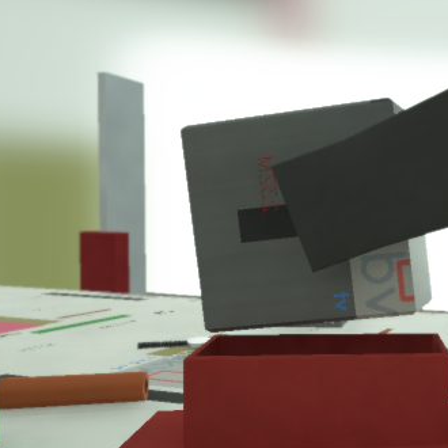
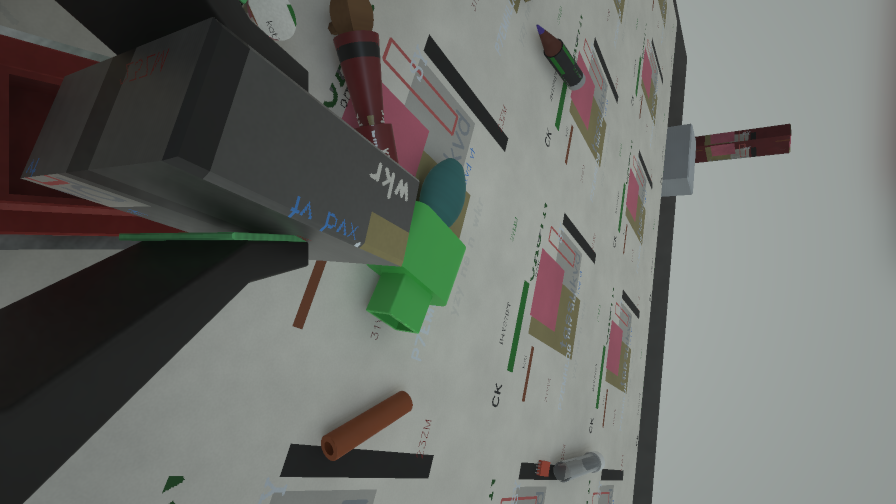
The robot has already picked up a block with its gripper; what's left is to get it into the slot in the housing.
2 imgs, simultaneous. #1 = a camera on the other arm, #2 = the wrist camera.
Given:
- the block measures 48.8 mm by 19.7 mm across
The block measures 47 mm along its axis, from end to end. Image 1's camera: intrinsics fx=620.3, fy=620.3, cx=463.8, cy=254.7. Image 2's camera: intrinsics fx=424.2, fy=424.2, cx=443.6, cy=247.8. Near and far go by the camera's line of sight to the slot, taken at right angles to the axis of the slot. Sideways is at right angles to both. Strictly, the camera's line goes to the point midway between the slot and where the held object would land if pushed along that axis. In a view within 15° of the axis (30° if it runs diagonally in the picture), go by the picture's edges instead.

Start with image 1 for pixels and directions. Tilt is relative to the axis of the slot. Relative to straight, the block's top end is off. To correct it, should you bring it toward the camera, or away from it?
toward
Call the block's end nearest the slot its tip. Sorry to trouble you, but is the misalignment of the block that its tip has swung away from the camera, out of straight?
No
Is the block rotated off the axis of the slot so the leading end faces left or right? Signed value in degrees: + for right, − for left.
+7.0
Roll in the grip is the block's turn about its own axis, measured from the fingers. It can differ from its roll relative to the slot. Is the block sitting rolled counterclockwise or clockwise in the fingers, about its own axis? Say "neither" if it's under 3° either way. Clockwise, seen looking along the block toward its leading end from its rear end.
clockwise
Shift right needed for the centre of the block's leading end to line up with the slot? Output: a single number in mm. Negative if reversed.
+0.4
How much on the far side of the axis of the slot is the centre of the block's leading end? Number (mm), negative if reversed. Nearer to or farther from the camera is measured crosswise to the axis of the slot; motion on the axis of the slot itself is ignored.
+6.3
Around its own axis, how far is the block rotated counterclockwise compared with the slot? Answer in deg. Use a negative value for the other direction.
-16.6
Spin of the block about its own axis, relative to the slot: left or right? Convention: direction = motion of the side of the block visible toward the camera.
left
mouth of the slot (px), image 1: (325, 343)
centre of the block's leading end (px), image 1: (324, 317)
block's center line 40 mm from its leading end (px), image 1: (304, 147)
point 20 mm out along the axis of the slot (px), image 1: (326, 255)
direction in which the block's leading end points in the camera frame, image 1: [0.11, 0.99, 0.04]
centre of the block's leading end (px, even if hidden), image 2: (180, 183)
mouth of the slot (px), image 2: (167, 157)
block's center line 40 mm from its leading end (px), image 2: (306, 175)
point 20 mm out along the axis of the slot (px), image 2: (207, 144)
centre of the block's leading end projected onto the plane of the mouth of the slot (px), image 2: (171, 185)
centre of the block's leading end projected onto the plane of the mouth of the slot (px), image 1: (324, 338)
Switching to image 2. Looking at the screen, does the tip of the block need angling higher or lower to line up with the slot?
Lower
